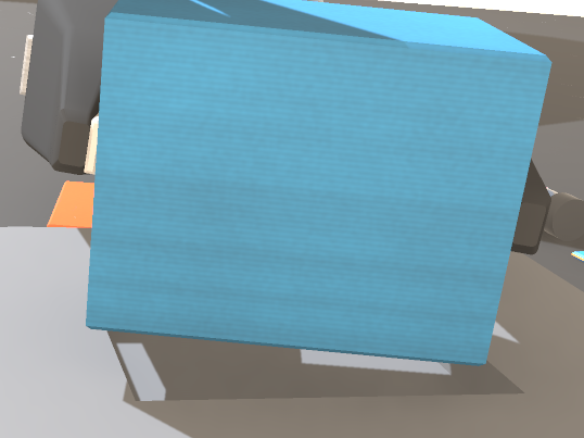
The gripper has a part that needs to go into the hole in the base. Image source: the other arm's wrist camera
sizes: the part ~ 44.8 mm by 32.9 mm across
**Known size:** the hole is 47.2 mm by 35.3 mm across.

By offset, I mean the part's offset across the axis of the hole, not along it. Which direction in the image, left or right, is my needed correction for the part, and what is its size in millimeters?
Right, 2 mm
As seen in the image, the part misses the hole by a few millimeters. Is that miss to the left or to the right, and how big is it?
To the left, 2 mm
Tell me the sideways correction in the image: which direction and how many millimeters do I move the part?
Right, 2 mm
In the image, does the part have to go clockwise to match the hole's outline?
No.
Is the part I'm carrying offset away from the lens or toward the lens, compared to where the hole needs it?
It's offset toward the lens.
